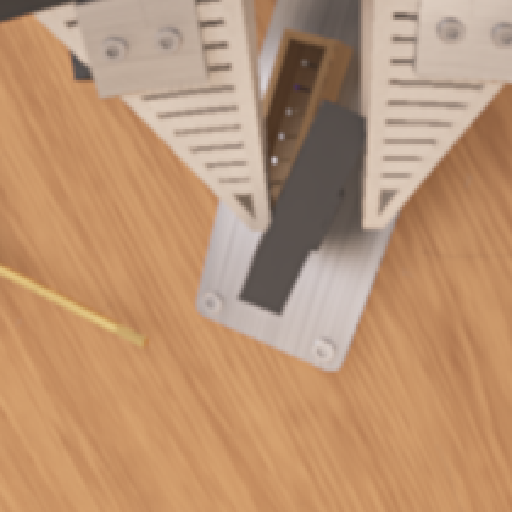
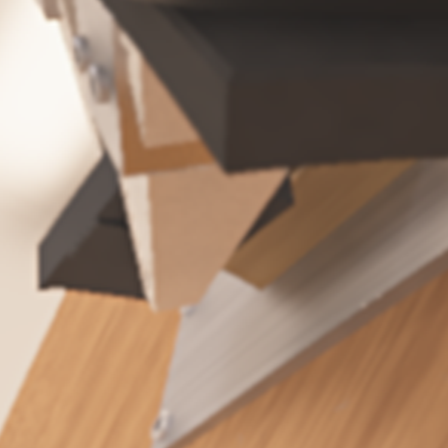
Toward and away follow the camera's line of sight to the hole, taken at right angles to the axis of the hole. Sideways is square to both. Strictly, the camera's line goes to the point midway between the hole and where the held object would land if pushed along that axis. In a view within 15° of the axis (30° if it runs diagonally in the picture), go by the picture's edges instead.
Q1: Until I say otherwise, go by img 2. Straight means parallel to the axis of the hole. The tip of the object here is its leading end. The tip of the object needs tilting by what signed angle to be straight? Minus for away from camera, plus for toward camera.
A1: +16.1°

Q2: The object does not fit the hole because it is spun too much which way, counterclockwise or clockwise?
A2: clockwise

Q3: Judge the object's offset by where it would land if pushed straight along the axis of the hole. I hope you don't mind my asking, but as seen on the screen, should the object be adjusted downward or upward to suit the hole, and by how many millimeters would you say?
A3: Upward, 15.4 mm

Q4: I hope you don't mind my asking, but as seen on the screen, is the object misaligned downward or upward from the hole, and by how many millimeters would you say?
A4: Downward, 15.4 mm

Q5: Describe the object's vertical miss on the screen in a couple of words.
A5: Too far down

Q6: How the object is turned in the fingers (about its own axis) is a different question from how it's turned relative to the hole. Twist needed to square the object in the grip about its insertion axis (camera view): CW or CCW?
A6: CCW

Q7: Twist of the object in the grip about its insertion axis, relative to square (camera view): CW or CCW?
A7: CW

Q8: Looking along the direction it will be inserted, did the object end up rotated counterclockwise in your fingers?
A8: No

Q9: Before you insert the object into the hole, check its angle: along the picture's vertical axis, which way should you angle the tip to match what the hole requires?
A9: Down

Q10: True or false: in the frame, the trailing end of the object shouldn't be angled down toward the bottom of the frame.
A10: True
